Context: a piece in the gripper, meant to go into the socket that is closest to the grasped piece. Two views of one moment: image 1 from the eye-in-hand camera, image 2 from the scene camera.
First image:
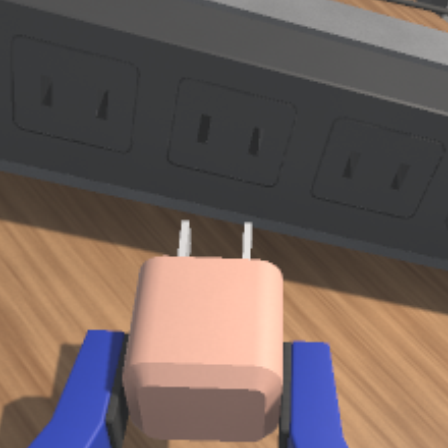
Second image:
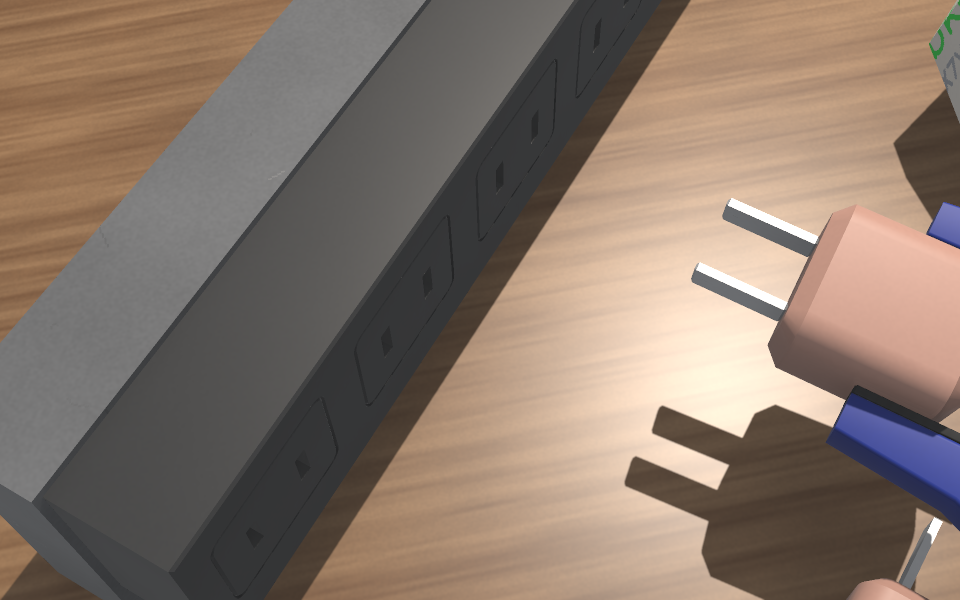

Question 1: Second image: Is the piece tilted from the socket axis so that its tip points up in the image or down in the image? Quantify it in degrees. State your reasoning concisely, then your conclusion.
Tip at x=709, y=239
30 mm back along its center line: x=878, y=315
If it were straight, that would be at x=879, y=315
The difference has a component of 0.9 px down in the image
At about 6.2 px/mm, that's 0.9 / 6.2 = 0.1 mm
Its back end leans asin(0.1 / 30) = 0° that way
Final answer: 0°

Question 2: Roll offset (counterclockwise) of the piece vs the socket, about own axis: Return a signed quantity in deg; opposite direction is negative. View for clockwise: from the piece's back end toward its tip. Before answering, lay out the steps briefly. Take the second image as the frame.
Across its tip, its midline runs from x=691, y=275 to x=727, y=204
Matched to the socket, that would run from x=693, y=271 to x=725, y=208
So it's rolled about 11° counterclockwise
Final answer: 11

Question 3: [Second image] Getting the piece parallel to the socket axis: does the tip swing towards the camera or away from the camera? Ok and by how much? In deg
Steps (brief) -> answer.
If it were straight, the piece would be seen about 83° from end-on
It's seen about 88° from end-on
Its back end leans 88 - 83 = 5° away from the camera, so its tip points towards the camera
Final answer: Away, 5°

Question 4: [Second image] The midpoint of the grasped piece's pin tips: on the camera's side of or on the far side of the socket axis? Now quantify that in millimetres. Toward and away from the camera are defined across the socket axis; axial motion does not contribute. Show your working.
The second image: tip at x=709, y=239, socket at x=517, y=151
The first image: tip at x=217, y=232, socket at x=230, y=135
Let g be the gap along the axis, d the offset away from the second image's camera, and s the offset downward in the second image
s ≈ 0.3 mm
In the second image it looks 35.4 mm out along the axis: 0.96 g + 0.29 d = 35.4
In the first image it looks 19.0 mm out along the axis: 0.51 g + 0.76 d + 0.41 s = 19.0
Solving: g = 36.8 mm, d = 0.1 mm
Final answer: Far side, 0.1 mm

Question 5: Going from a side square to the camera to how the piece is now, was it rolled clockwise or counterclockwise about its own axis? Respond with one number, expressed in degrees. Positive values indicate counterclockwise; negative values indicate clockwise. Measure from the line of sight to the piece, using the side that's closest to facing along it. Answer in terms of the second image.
-22

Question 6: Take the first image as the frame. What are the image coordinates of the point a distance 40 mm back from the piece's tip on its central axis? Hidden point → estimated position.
x=205, y=387

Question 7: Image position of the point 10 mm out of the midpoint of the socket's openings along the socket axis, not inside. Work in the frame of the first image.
x=227, y=158

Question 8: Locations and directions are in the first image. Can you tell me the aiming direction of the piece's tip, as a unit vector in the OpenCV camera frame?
[0.02, -0.82, 0.57]

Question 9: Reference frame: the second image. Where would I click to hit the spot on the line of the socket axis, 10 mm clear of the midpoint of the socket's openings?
x=568, y=174

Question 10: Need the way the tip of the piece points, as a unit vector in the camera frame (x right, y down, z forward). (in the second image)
[-0.89, -0.43, 0.18]

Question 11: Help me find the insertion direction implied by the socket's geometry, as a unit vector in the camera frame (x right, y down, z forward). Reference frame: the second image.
[-0.87, -0.42, 0.26]

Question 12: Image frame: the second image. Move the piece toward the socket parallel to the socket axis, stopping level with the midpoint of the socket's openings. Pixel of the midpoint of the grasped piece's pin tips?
x=517, y=153

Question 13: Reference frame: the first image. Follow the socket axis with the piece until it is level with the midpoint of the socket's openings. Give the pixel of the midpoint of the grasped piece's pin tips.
x=229, y=137

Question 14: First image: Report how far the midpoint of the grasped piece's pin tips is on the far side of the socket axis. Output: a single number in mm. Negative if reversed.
0.4
